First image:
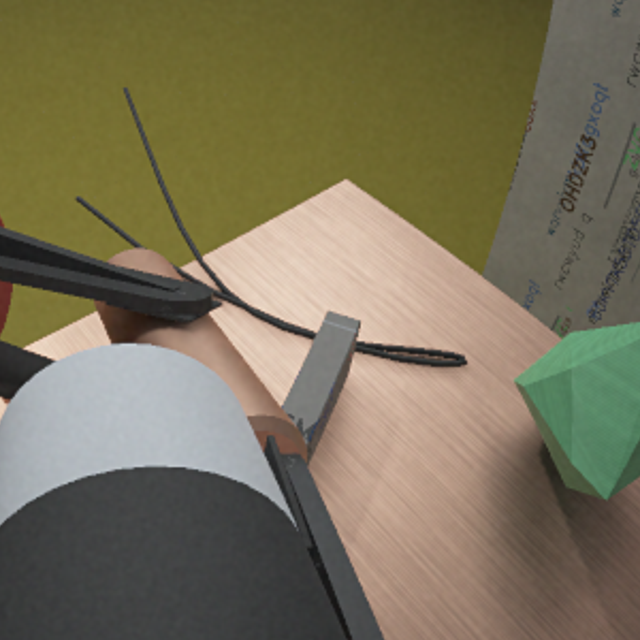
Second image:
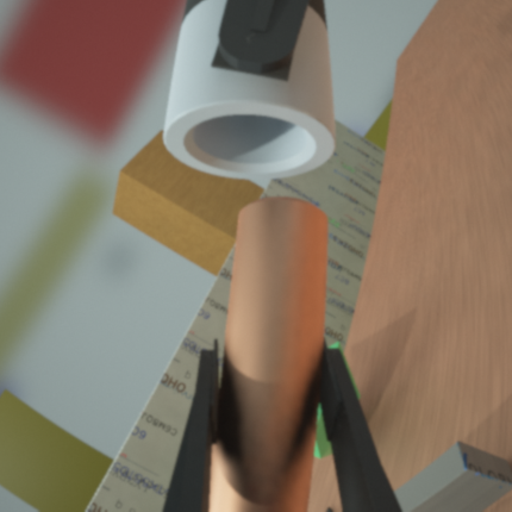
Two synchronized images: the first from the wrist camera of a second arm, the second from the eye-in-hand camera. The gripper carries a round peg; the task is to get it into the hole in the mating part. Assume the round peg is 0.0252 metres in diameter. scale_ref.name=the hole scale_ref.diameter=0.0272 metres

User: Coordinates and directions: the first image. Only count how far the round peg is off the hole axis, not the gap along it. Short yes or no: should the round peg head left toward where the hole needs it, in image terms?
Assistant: Yes

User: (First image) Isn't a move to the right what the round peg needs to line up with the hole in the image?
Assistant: No

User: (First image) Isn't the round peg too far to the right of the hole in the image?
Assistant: Yes

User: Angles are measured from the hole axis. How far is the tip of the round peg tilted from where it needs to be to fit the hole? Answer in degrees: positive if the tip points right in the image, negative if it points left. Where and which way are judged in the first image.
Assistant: +6°

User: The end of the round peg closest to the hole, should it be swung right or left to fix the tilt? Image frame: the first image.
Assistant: It should be swung left.

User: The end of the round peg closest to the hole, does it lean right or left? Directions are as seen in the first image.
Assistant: It leans right.

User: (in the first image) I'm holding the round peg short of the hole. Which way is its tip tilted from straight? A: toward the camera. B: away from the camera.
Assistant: B

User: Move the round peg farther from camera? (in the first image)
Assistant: No

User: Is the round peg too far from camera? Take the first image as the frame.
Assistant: Yes
